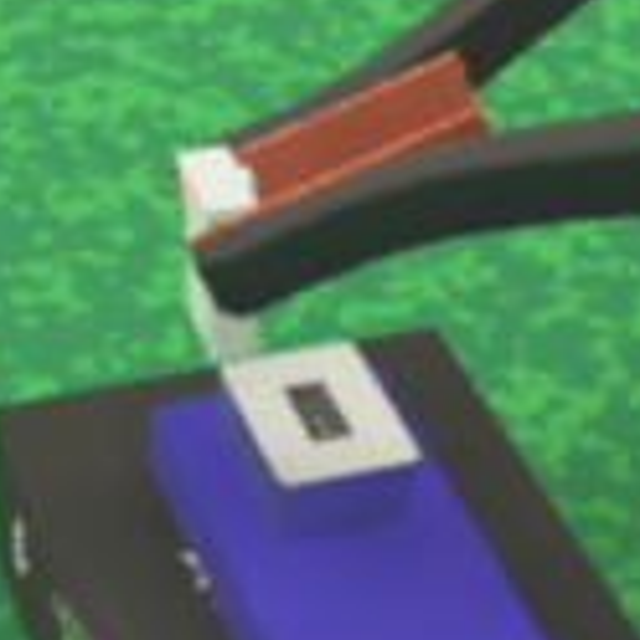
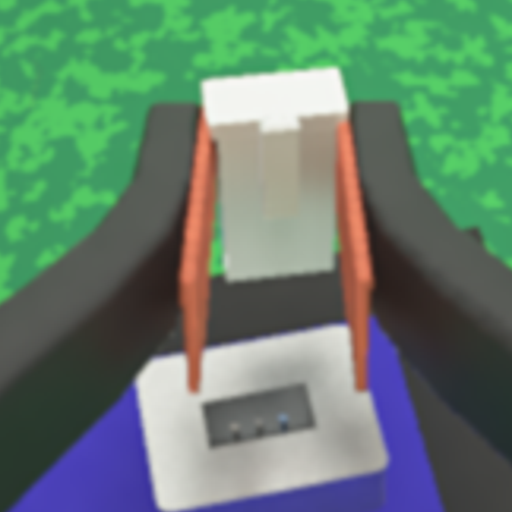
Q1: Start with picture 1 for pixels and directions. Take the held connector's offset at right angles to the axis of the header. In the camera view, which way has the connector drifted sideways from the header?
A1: To the left
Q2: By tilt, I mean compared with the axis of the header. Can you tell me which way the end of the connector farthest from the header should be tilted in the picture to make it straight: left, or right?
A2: Right
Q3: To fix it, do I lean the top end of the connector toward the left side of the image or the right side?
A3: Right side
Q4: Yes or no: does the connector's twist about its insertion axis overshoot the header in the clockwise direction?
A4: Yes
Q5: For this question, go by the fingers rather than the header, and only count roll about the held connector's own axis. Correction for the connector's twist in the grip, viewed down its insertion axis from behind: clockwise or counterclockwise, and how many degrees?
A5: Clockwise 7°
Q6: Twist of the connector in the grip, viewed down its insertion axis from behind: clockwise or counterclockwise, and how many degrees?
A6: Counterclockwise 7°
